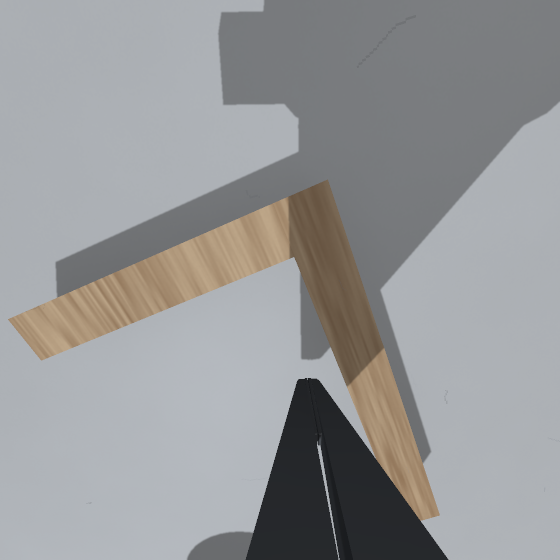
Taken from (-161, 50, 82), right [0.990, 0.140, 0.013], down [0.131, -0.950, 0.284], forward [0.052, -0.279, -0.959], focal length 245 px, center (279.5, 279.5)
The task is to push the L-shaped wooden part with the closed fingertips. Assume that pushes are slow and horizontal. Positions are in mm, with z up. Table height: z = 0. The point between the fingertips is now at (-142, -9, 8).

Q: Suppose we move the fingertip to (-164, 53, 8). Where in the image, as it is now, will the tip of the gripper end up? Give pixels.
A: (267, 194)

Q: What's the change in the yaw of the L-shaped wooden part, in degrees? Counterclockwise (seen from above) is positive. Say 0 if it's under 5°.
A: 0
